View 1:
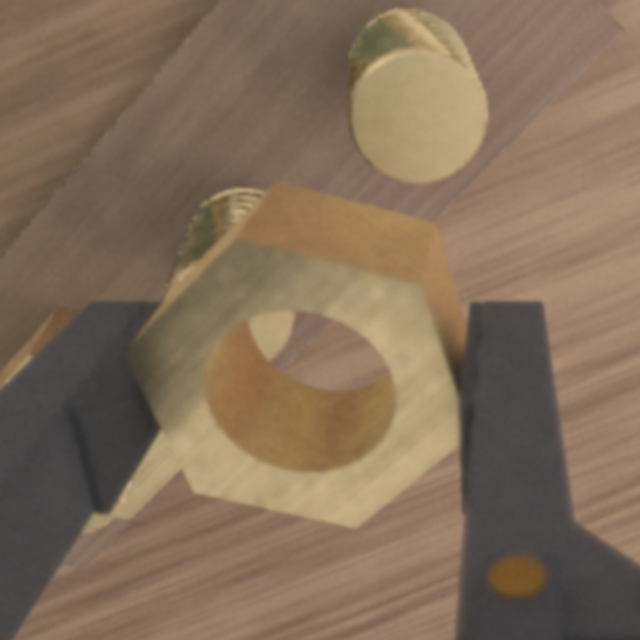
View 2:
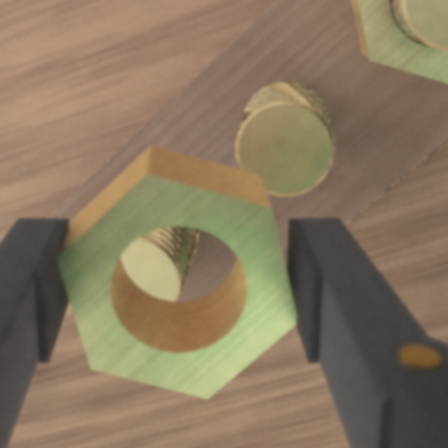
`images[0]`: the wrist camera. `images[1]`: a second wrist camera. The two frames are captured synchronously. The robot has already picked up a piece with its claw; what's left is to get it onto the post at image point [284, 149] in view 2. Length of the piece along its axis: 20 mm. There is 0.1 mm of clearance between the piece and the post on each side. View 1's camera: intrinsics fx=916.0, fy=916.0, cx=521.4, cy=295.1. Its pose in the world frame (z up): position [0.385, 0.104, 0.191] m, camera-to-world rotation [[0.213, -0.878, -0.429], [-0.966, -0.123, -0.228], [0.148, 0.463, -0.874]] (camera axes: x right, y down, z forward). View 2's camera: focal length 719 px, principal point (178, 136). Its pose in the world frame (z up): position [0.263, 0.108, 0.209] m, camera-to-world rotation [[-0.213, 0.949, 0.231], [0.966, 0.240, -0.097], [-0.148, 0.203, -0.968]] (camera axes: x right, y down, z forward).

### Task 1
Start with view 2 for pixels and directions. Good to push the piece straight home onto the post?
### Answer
Not yet. Swing the piece's tail end 9° left, pivoting on its leading end. Shift the piece 17.2 mm right and 18.7 mm to the near side. Then slide it straight on.
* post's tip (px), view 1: (226, 320)
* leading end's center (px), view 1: (330, 320)
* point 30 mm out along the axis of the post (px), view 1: (199, 417)
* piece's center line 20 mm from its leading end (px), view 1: (301, 393)
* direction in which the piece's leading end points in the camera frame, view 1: [0.00, -0.44, 0.90]
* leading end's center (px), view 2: (178, 246)
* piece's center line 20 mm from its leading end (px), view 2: (178, 289)
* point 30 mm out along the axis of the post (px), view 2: (284, 183)
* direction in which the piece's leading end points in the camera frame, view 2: [0.00, -0.23, 0.97]
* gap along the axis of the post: 29.0 mm
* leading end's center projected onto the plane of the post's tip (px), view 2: (196, 205)
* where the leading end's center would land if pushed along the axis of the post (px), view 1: (336, 239)

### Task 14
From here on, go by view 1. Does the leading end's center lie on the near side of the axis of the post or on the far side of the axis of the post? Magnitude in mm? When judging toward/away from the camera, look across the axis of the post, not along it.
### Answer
near side, 19.6 mm

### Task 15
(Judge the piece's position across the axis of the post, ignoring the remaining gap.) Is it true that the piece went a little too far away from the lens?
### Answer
No

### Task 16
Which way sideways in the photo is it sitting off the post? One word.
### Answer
right

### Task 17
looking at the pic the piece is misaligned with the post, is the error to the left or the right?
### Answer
to the right
